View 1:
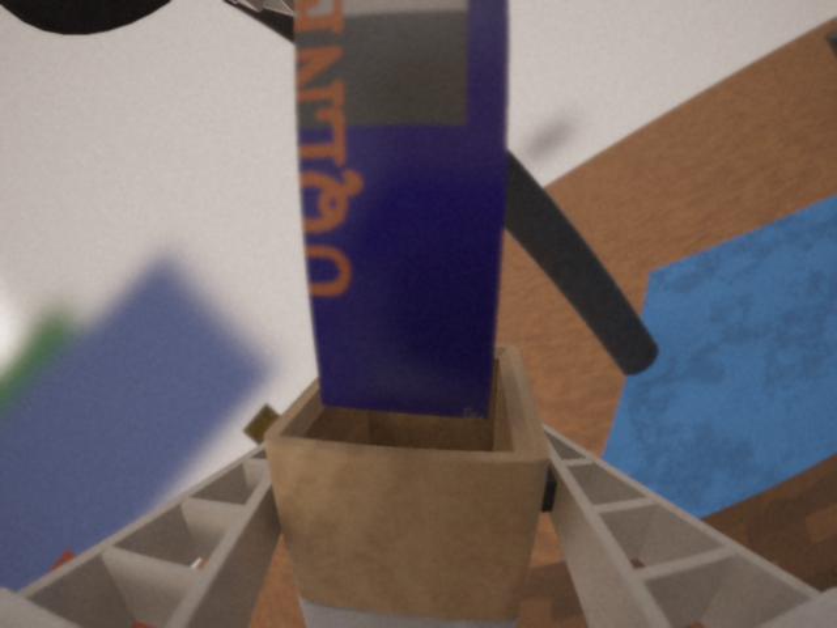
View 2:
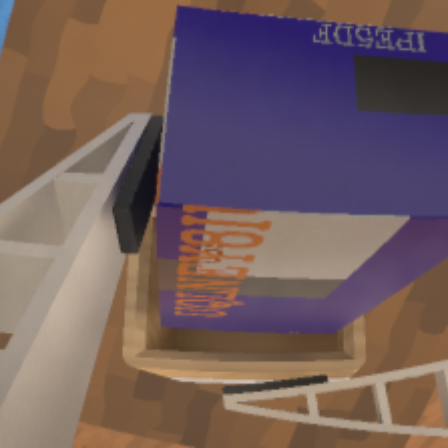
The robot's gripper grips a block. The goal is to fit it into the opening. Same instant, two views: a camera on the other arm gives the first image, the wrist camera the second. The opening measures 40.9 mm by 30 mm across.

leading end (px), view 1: (418, 353)
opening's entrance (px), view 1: (420, 382)
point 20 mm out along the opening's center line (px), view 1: (420, 268)
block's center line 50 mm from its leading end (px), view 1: (418, 34)
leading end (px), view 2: (248, 277)
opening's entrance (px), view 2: (242, 282)
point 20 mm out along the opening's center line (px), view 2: (232, 261)
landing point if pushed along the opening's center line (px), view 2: (251, 283)
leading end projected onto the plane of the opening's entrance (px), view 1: (418, 386)
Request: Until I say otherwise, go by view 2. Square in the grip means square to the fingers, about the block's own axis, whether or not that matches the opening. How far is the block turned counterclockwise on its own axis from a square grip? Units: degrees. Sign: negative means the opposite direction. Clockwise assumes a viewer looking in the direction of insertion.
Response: -0.2
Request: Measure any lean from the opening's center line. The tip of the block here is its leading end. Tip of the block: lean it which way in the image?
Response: Right
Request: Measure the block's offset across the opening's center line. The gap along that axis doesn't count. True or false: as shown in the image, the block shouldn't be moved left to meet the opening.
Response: False
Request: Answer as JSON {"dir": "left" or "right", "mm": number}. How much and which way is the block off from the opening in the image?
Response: {"dir": "right", "mm": 1.8}
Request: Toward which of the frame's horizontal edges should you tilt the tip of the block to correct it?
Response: Toward the top edge
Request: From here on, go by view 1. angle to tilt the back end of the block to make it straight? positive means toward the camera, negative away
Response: -11.5°
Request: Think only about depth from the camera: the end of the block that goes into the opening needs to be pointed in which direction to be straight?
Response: Toward the camera
